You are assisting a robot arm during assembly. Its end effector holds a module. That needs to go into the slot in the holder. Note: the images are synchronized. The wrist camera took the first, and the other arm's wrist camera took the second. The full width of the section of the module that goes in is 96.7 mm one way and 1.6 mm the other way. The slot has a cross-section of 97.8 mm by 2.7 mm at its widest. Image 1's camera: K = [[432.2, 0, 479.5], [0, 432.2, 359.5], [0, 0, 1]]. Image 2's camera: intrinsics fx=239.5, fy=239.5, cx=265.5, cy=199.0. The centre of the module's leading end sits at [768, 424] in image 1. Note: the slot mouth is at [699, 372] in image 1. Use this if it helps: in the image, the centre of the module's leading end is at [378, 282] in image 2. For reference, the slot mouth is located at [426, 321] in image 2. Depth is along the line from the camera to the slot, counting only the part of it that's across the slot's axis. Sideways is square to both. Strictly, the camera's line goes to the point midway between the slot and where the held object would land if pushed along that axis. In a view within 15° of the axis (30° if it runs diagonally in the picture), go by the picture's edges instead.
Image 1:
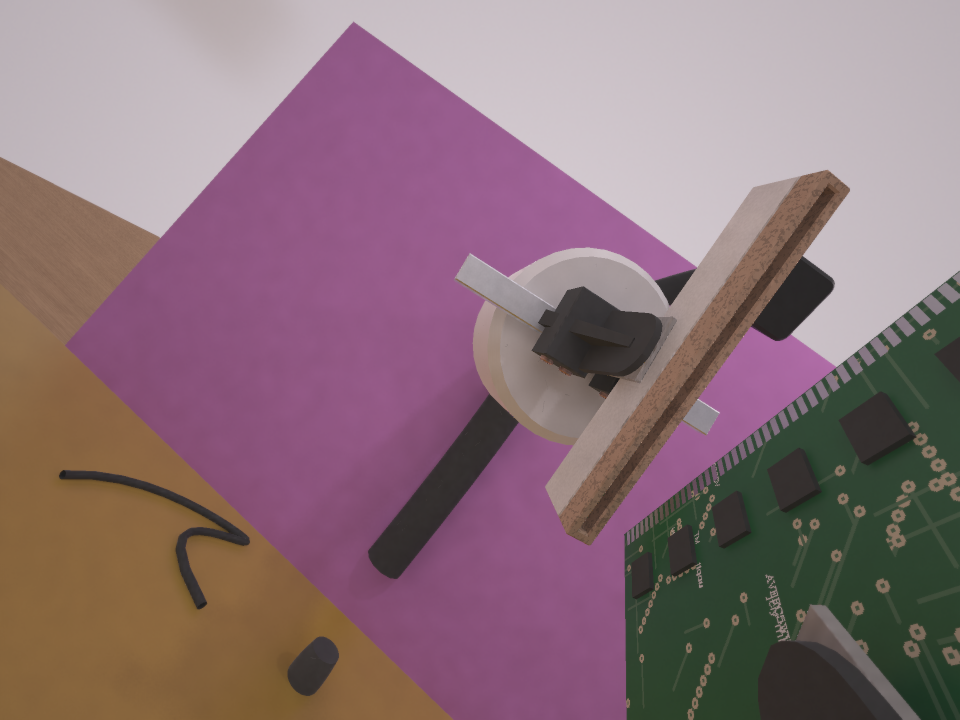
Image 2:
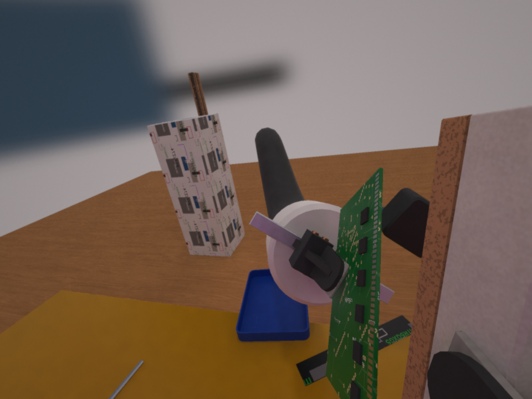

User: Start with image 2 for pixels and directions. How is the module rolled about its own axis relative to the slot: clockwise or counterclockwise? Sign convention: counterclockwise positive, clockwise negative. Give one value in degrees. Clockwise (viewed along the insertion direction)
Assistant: 11
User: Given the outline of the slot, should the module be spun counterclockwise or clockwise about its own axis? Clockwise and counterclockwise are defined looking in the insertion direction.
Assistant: Clockwise
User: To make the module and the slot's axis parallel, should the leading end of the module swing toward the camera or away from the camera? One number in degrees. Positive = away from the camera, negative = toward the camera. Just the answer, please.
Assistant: 26
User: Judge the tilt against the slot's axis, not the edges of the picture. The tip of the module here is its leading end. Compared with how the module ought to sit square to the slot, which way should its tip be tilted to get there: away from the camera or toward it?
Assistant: Away from the camera
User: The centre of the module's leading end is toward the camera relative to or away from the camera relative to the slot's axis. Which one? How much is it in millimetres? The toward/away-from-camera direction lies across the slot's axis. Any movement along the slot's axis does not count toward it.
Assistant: 2.4 mm away
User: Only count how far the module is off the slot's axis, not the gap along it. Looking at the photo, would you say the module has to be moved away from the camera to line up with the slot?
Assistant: No
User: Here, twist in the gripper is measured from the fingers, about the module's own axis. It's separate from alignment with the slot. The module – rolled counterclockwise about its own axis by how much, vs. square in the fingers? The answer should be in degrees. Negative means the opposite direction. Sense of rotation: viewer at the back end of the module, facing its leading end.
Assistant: -17
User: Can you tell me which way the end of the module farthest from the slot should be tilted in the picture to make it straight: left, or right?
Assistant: Right
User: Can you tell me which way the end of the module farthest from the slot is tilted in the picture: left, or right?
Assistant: Left
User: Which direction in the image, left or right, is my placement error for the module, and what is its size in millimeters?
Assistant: Left, 2.7 mm
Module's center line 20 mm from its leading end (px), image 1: [803, 522]
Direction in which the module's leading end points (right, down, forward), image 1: [0.24, -0.62, 0.75]
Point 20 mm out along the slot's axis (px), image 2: [386, 280]
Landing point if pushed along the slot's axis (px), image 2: [423, 332]
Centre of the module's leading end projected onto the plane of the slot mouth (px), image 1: [691, 385]
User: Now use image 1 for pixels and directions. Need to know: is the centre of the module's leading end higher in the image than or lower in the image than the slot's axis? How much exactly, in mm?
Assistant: 3.6 mm lower
